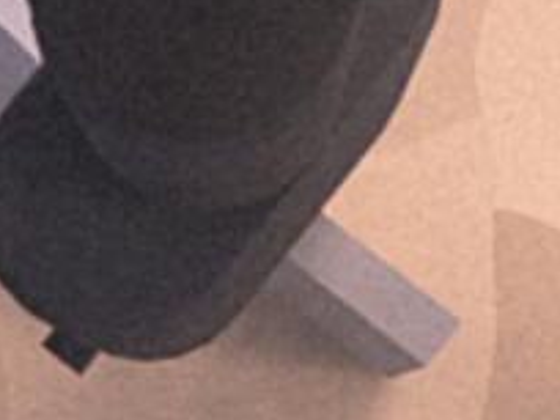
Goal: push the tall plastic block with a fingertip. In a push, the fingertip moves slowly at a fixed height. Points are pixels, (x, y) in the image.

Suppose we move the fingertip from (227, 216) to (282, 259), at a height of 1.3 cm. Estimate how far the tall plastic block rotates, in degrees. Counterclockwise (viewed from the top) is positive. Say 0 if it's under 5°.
0
